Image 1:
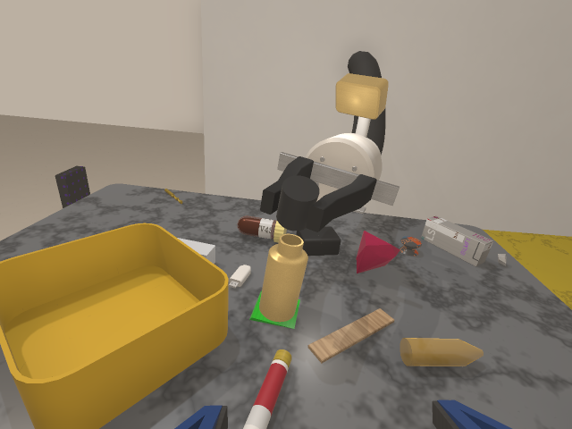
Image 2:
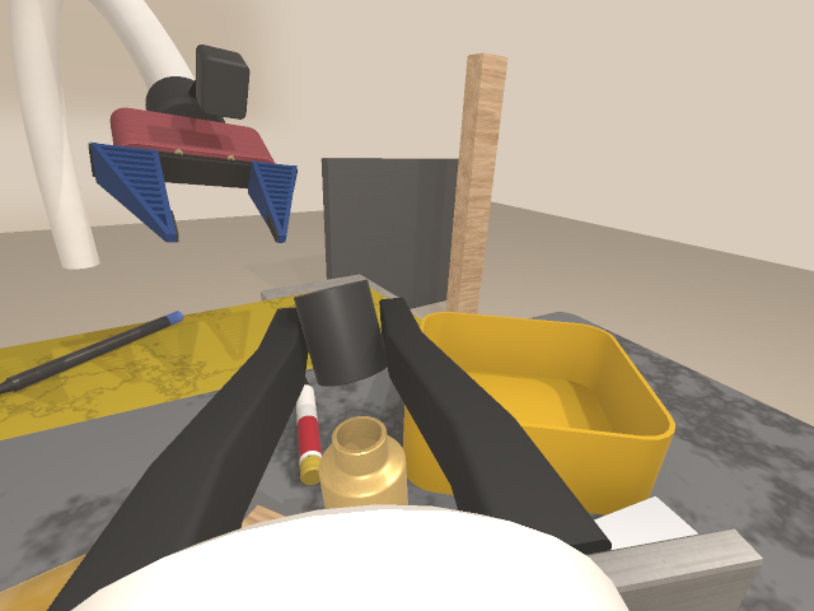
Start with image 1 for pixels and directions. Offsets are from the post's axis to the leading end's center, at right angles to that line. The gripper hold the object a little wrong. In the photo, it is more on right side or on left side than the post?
Left side
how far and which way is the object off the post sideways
2.3 mm left
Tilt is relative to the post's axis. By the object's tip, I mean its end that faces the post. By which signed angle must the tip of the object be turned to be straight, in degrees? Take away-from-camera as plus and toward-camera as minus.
-21°
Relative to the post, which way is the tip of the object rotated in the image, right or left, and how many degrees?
Left, 2 degrees
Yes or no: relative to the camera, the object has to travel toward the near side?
No
